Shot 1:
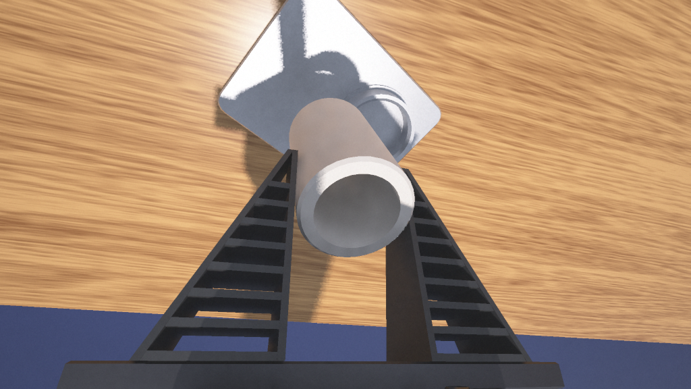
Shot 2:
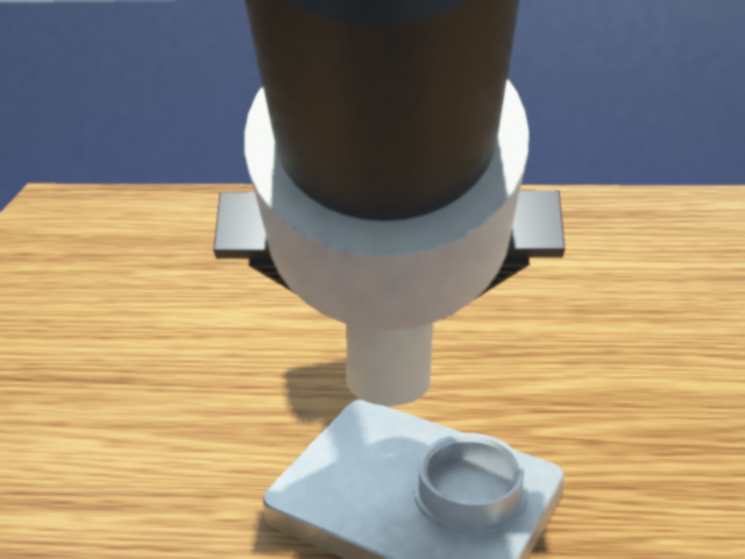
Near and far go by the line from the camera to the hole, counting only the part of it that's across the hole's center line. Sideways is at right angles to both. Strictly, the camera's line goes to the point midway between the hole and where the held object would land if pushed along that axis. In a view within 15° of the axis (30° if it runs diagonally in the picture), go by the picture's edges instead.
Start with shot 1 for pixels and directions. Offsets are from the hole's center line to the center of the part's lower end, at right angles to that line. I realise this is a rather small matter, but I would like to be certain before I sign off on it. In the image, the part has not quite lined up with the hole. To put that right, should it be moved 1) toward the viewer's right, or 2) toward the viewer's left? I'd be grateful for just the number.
1
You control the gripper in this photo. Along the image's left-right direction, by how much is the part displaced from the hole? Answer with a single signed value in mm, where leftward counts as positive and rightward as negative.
+20.8 mm
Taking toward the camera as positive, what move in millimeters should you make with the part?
-25.9 mm
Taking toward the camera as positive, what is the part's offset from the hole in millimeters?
25.9 mm
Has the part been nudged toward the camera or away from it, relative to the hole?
Toward it
